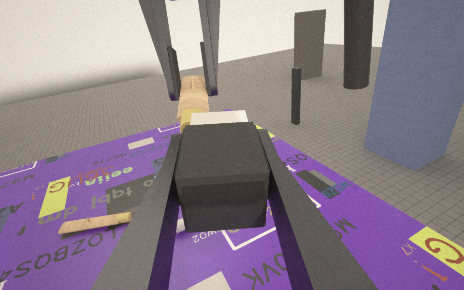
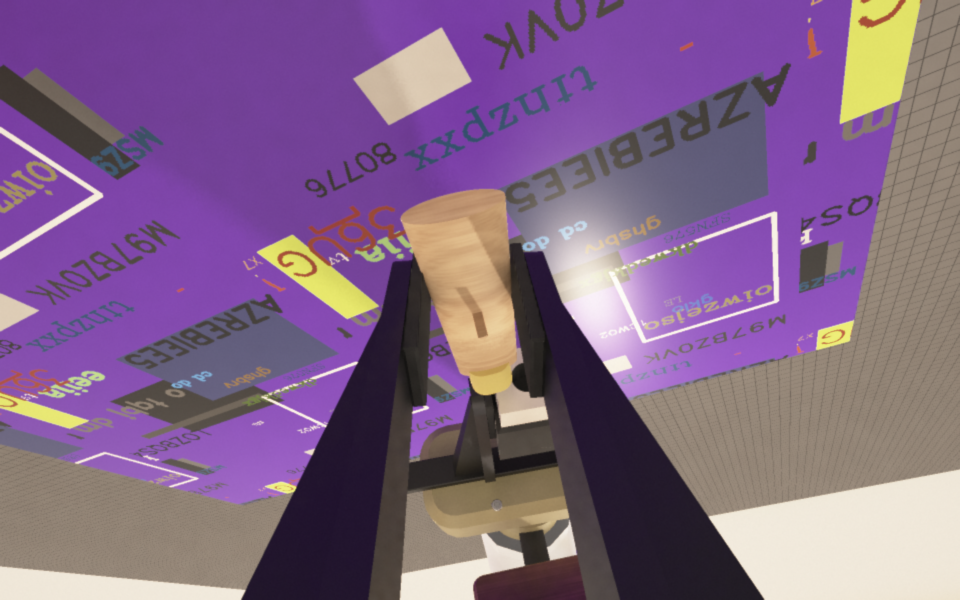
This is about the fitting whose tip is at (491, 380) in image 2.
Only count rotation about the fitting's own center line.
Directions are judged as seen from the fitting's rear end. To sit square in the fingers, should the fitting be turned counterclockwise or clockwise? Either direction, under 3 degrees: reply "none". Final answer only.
clockwise
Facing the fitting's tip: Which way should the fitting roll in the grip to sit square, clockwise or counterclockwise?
counterclockwise
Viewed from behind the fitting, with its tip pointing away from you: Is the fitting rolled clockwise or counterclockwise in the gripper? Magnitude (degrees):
counterclockwise, 8 degrees
